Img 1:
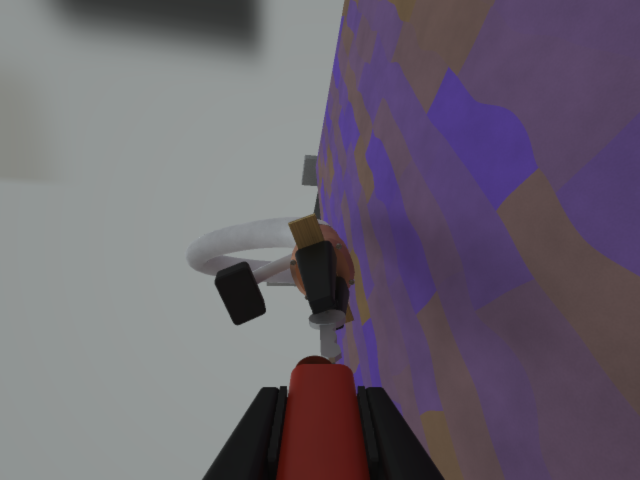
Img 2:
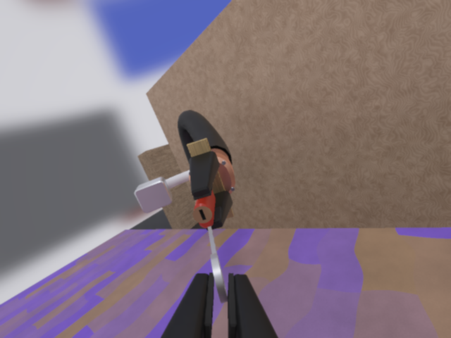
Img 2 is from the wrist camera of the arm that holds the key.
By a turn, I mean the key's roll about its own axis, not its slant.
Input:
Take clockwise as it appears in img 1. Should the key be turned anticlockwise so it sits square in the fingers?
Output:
Yes

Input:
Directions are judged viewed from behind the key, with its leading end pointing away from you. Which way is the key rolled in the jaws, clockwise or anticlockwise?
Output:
Anticlockwise

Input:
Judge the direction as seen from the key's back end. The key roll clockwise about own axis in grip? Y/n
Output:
No
